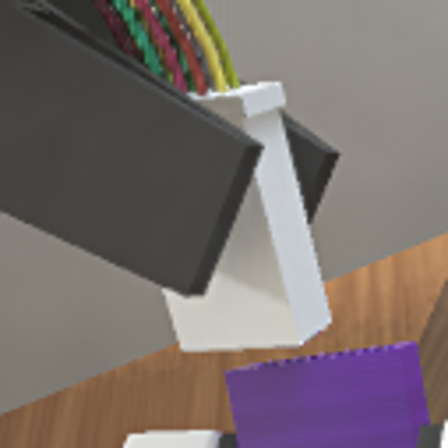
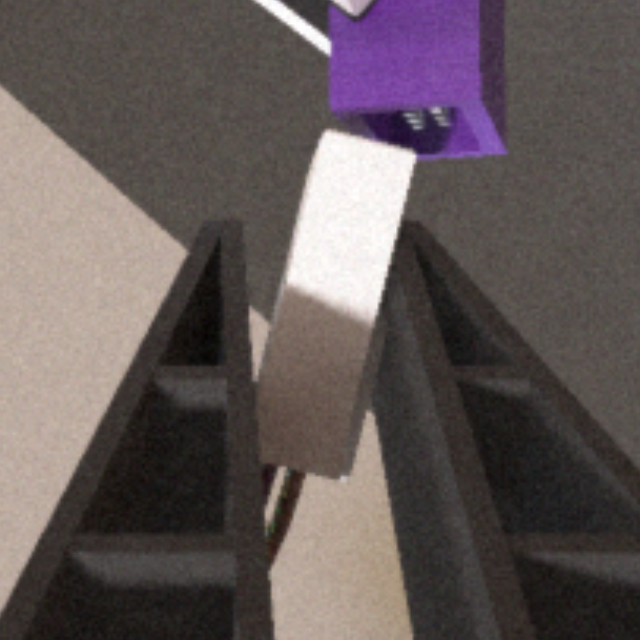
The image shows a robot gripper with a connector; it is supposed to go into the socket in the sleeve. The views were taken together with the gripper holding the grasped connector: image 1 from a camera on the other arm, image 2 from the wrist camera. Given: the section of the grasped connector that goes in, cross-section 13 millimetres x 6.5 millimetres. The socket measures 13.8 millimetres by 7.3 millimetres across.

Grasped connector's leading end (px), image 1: (258, 338)
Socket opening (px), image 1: (324, 355)
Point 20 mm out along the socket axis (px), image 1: (289, 156)
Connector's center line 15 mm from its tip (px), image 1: (216, 187)
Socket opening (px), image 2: (423, 133)
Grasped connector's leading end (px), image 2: (361, 155)
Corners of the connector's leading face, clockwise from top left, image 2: (325, 127), (417, 150), (394, 180), (312, 159)
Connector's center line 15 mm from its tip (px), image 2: (311, 354)
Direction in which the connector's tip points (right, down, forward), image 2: [0.25, -0.97, 0.03]
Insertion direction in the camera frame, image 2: [0.00, -0.99, 0.10]
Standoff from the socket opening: 3 mm
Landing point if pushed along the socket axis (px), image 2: (361, 119)
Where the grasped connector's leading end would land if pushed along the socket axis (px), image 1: (263, 365)

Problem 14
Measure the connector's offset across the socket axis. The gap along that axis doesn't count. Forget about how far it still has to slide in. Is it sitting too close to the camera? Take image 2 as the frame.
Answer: Yes

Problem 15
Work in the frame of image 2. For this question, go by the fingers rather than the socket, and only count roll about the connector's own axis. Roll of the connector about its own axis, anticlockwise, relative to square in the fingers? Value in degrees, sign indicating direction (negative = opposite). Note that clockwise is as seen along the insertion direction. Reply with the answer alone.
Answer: 0

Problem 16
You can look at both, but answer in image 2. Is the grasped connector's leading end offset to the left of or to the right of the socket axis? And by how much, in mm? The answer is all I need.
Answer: 5 mm left

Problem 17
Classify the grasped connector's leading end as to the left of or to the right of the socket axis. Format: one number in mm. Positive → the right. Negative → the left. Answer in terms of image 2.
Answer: -5

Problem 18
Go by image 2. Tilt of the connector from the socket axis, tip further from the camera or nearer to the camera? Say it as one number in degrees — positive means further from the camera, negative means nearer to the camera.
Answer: -2

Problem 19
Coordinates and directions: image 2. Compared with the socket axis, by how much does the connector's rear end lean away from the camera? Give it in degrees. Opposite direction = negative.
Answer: 2

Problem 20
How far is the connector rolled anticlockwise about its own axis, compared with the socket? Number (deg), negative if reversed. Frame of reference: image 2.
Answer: -17

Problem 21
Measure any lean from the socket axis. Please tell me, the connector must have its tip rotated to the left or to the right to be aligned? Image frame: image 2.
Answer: To the left.

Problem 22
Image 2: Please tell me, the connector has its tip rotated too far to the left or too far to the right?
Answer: Too far to the right.

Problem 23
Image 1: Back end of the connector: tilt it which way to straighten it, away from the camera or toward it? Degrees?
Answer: Away from the camera, 14°

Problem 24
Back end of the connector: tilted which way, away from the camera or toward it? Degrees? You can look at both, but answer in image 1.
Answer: Toward the camera, 14°
